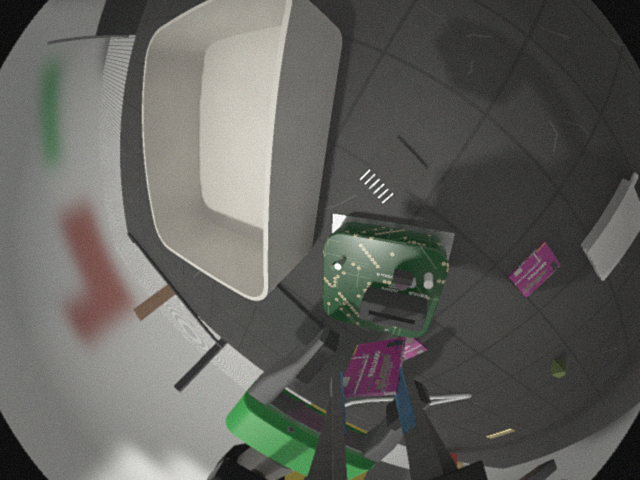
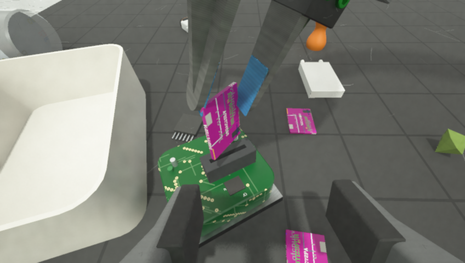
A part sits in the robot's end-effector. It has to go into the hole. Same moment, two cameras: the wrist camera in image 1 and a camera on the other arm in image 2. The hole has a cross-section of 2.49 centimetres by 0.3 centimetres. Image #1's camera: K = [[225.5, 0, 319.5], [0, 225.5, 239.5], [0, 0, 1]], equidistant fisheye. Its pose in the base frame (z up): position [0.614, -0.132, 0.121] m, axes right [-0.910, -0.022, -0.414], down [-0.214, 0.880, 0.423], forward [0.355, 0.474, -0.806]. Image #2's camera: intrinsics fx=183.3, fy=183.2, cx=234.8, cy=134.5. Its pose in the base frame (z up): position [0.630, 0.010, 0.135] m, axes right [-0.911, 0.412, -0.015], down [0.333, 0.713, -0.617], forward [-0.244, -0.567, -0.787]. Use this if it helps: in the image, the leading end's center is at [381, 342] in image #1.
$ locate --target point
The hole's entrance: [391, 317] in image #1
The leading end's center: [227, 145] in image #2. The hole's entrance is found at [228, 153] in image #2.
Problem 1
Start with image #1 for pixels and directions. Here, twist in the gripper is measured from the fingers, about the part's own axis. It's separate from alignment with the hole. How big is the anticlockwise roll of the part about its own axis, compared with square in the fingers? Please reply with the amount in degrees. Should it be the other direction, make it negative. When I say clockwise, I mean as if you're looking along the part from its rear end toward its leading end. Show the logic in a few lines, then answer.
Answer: Across its leading end, its midline runs from [358, 345] to [405, 337]
Square in the fingers, that would run from [356, 337] to [405, 346]
So it's rolled about 26° anticlockwise
Final answer: 26

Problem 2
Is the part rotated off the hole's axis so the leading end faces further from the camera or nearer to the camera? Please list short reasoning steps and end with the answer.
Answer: Leading end at [381, 342]
30 mm back along its center line: [366, 391]
If it were straight, that would be at [362, 394]
The difference has a component of 3.8 px nearer to the camera
At about 1.22 px/mm, that's 3.8 / 1.22 = 3.1 mm
Its rear end leans asin(3.1 / 30) = 6° that way, so its leading end points further from the camera
Final answer: Further

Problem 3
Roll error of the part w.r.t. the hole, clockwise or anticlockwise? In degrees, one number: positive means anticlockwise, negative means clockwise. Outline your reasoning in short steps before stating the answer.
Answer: Across its leading end, its midline runs from [358, 345] to [405, 337]
Matched to the hole, that would run from [356, 336] to [405, 347]
So it's rolled about 29° anticlockwise
Final answer: 29

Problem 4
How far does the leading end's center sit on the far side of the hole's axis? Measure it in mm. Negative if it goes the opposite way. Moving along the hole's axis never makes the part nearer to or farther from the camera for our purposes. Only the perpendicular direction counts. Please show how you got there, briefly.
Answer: Image #1: leading end at [381, 342], hole at [391, 317]
Image #2: leading end at [227, 145], hole at [228, 153]
Let g be the gap along the axis, d the offset away from image #1's camera, and s the offset to the right in image #1
s ≈ -1.6 mm
In image #1 it looks 12.8 mm out along the axis: 0.66 g + 0.75 d + 0.01 s = 12.8
In image #2 it looks 4.5 mm out along the axis: 0.59 g - 0.76 d + 0.26 s = 4.5
Solving: g = 14.2 mm, d = 4.6 mm
Final answer: 4.6
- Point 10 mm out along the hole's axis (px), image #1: [388, 330]
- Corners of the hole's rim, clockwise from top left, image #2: [208, 159], [244, 144], [246, 147], [210, 163]
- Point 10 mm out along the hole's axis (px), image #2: [226, 143]
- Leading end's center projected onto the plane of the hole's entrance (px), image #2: [228, 159]
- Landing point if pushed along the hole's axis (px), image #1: [386, 323]
